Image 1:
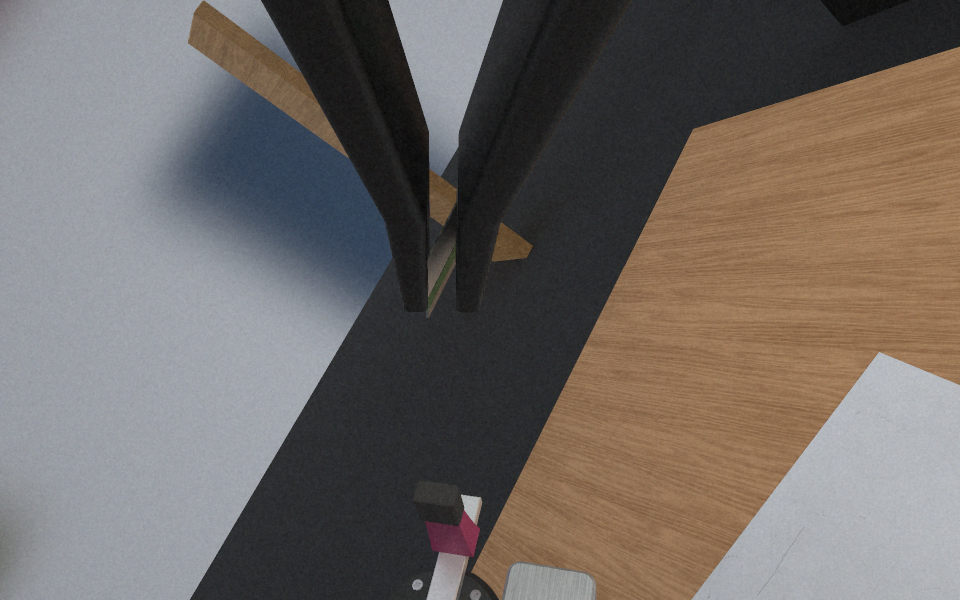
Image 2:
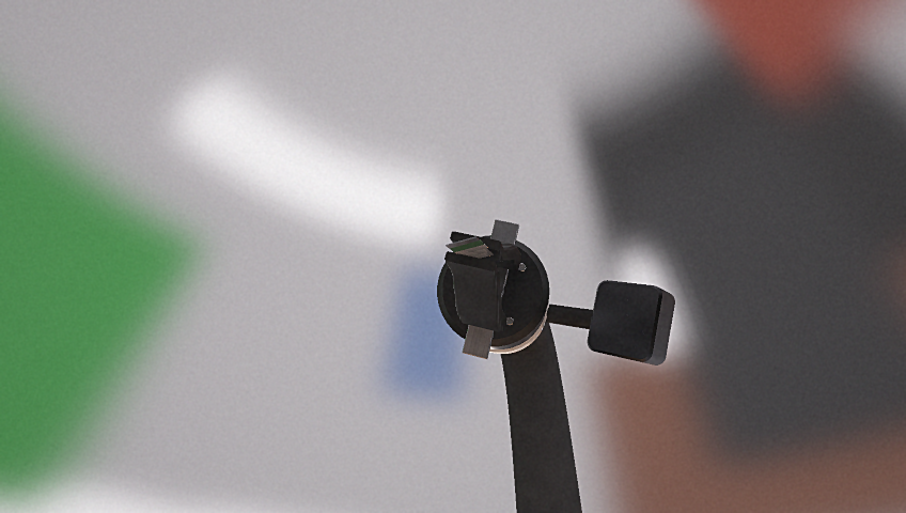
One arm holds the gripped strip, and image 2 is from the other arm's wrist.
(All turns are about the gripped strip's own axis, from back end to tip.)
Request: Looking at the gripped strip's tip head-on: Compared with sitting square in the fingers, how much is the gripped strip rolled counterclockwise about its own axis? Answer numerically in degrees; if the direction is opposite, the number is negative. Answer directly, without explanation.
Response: 24

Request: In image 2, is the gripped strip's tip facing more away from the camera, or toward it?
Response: Toward

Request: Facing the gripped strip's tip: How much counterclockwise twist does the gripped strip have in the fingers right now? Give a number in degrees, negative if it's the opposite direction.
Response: 24
